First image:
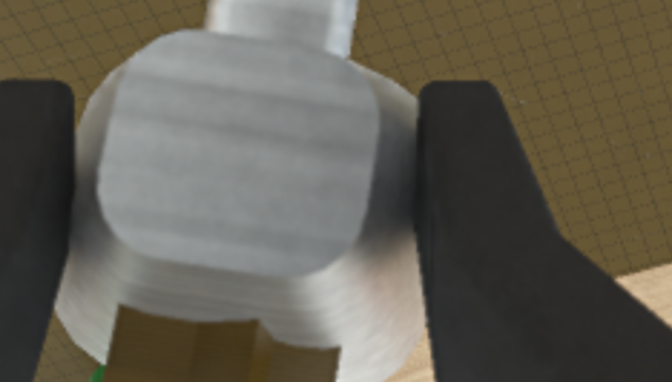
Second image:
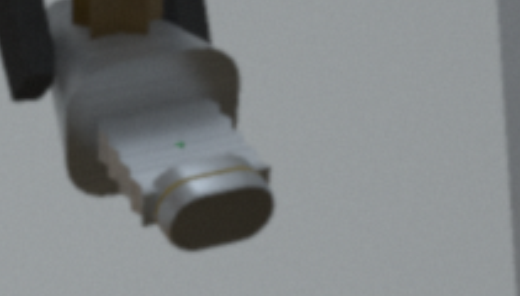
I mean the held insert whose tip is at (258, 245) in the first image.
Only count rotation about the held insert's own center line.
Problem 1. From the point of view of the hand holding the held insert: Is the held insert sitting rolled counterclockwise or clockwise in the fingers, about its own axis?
Clockwise
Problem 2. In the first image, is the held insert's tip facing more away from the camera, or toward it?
Away
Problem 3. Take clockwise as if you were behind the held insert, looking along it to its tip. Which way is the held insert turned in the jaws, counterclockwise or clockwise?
Clockwise
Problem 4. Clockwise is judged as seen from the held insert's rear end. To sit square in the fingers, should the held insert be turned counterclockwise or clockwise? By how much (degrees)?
Counterclockwise, 9°
